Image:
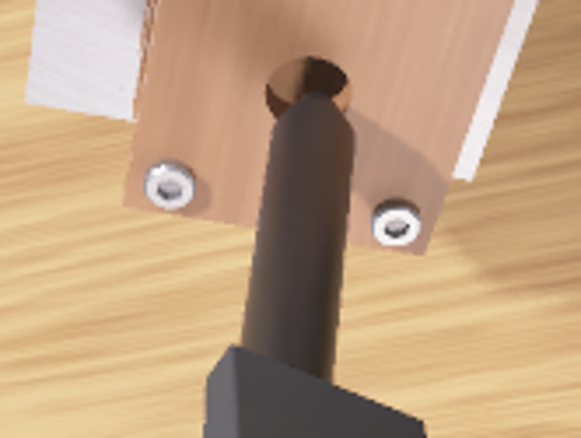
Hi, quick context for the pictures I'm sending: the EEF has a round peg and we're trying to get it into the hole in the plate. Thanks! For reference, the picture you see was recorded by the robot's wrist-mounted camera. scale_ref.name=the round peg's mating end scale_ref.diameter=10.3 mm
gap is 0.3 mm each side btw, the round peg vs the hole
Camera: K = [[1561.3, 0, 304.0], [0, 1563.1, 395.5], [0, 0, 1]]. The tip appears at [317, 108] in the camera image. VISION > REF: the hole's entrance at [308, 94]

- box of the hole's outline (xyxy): [265, 56, 351, 130]
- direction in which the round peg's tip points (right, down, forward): [0.08, -0.73, 0.68]
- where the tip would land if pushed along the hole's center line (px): [316, 98]
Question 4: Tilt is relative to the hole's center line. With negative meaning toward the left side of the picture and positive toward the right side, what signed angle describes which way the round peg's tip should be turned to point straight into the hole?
-6°
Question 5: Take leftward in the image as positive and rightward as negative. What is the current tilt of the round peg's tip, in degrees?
-6°
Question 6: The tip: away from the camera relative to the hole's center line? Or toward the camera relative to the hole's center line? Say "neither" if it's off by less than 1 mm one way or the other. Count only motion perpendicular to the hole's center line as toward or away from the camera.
neither
